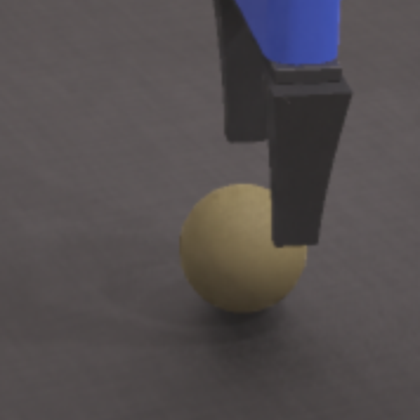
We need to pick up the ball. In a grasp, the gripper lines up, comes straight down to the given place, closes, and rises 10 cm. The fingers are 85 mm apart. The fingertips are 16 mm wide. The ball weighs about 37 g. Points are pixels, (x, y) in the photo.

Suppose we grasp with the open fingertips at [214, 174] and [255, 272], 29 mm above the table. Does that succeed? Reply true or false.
true
